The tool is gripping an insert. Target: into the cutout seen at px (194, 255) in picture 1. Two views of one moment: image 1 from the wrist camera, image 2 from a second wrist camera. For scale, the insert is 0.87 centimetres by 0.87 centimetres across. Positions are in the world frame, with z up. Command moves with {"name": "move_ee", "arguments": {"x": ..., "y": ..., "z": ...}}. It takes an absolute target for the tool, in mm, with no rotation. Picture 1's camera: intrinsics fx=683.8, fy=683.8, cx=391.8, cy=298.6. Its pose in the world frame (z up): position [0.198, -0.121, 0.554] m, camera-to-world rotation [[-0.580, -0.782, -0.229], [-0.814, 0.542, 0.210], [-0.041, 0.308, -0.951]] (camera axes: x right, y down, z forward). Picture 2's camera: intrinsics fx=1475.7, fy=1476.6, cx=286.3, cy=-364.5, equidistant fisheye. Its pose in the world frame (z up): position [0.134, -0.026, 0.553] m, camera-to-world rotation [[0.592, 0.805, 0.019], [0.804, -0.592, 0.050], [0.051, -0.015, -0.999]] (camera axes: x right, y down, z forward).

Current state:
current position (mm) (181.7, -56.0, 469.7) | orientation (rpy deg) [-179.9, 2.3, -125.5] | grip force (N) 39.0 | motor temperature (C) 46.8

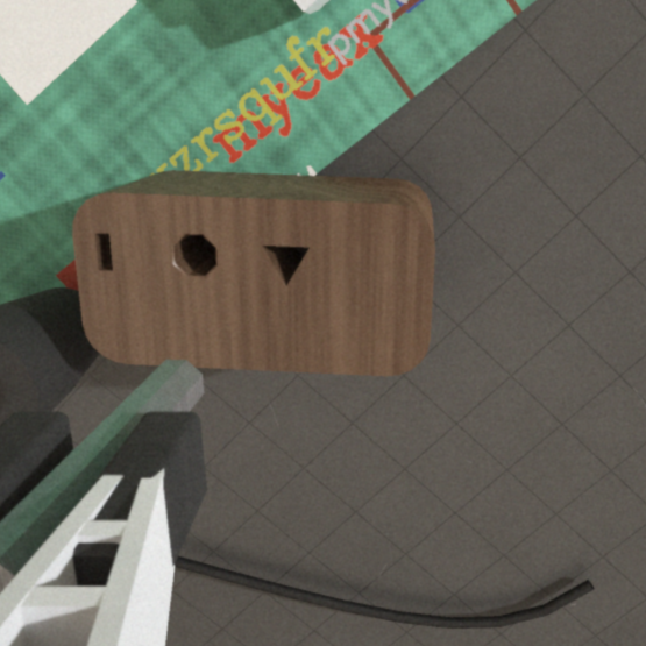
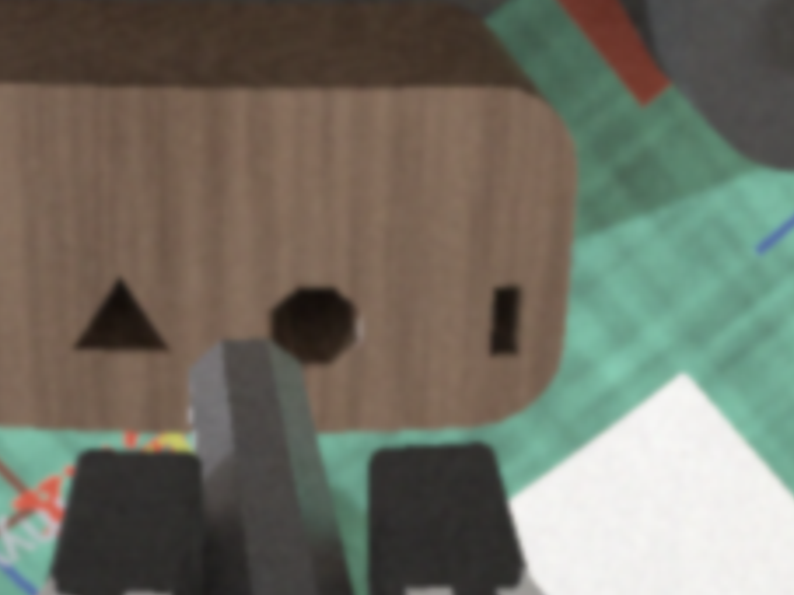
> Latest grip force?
39.0 N
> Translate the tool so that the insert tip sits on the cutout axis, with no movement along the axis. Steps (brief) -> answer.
Now at (181.7, -56.0, 469.7)
Move by (15.3, -1.1, 0.0)
x: 181.7 + 15.3 = 197.0
y: -56.0 - 1.1 = -57.1
z: 469.7 + 0.0 = 469.7
So: {"name": "move_ee", "arguments": {"x": 197.0, "y": -57.1, "z": 469.7}}
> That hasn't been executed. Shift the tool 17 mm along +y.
{"name": "move_ee", "arguments": {"x": 181.7, "y": -39.0, "z": 469.7}}
